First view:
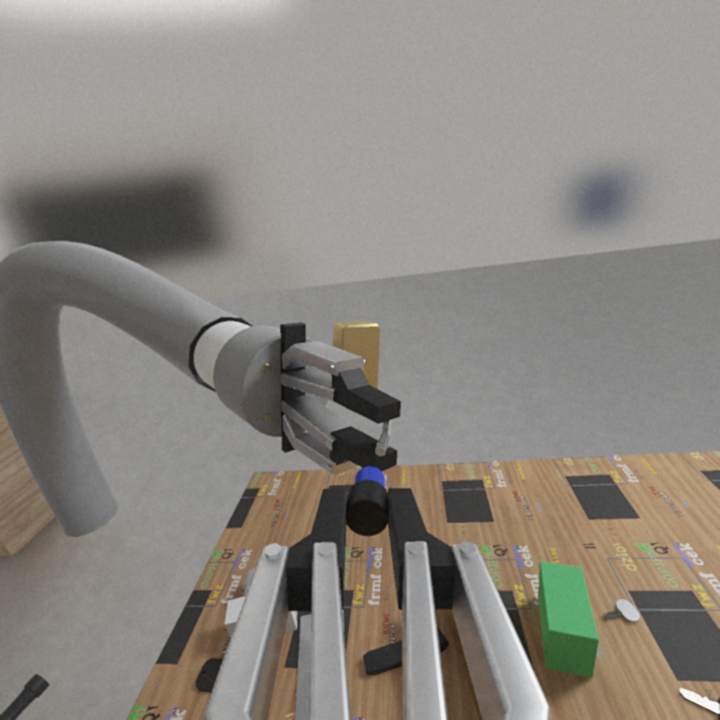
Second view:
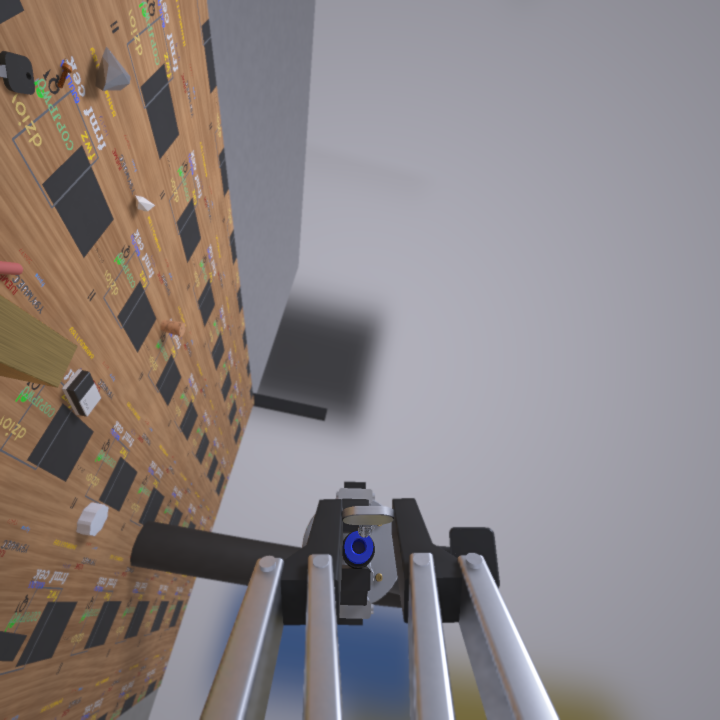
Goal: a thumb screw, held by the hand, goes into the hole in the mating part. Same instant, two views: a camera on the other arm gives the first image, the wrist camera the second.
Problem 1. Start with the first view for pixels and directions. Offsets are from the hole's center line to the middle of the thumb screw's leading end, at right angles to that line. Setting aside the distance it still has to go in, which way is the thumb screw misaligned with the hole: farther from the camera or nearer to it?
Nearer
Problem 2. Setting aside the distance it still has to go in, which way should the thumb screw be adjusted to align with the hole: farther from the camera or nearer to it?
Farther
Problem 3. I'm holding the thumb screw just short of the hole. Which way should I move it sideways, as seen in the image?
Left.
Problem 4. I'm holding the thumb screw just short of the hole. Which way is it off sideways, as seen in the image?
Right.
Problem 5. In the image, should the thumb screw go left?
Yes
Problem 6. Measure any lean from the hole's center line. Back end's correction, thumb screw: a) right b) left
b
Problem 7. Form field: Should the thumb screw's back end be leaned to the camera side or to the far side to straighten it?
The back end should be leaned 2° to the far side.
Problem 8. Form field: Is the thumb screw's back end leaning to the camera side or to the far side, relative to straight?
The back end leans 2° to the camera side.
